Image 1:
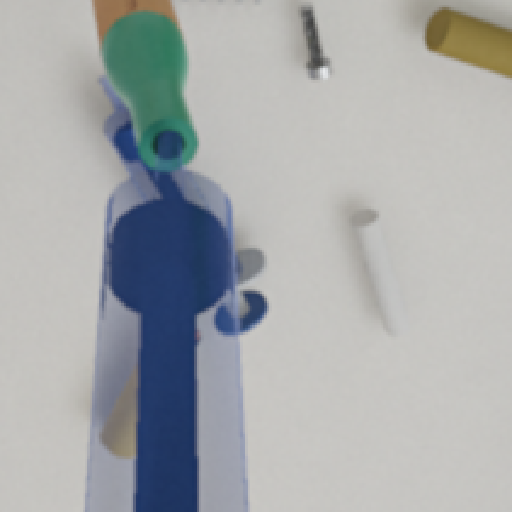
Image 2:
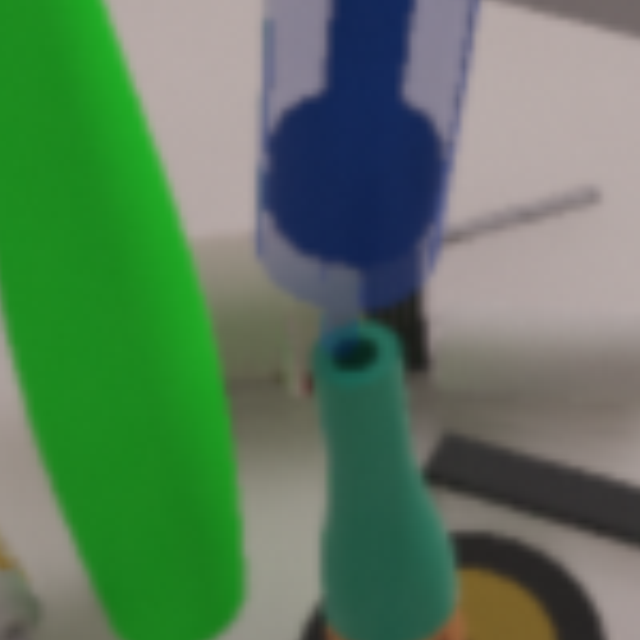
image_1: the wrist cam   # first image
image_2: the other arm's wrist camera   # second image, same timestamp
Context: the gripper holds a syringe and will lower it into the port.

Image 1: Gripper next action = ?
Swing the syringe's rear end 10 degrees to the right and 11 degrees nearer to the camera, pivoting on its tip. Shift the syringe 0.0014 m further from the camera. Then push it straight in.
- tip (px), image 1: [169, 139]
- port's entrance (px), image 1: [168, 145]
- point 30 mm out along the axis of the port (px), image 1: [202, 274]
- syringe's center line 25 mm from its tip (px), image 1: [168, 283]
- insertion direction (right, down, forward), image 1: [-0.10, -0.47, 0.88]
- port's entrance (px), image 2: [354, 353]
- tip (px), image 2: [337, 342]
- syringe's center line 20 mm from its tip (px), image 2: [353, 188]
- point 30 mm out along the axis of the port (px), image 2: [311, 68]
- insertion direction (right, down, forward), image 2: [0.07, 0.85, 0.53]
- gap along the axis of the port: 0.0011 m
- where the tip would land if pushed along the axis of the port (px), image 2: [338, 352]
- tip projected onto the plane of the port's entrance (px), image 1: [168, 135]
